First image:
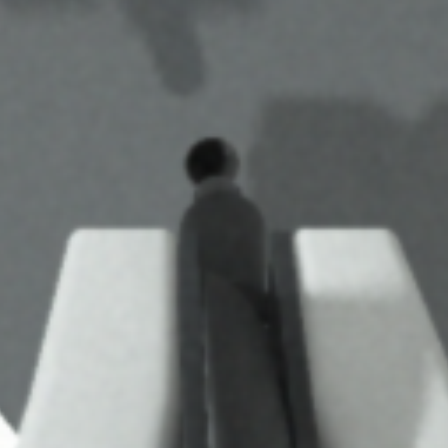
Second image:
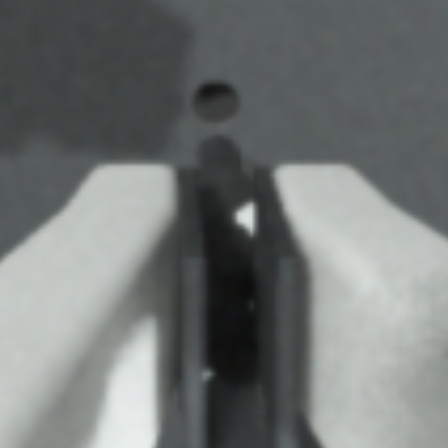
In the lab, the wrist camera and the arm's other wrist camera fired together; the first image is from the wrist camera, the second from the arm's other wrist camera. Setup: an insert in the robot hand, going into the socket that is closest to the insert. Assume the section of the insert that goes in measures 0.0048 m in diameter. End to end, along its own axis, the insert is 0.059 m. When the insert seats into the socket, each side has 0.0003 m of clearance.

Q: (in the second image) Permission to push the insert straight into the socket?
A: Yes. It's lined up and straight, so guide it straight in.
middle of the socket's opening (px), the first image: (212, 164)
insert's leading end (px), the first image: (217, 200)
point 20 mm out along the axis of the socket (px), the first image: (222, 235)
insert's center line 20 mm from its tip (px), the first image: (230, 284)
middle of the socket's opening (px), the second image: (215, 103)
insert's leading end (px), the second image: (217, 154)
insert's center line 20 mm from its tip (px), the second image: (223, 261)
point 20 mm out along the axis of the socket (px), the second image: (220, 200)
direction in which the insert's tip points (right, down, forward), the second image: [0.00, -0.48, 0.88]
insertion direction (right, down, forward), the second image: [0.00, -0.48, 0.88]
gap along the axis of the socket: 11 mm
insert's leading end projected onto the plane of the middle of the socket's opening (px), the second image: (215, 103)
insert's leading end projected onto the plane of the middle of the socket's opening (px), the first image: (212, 164)
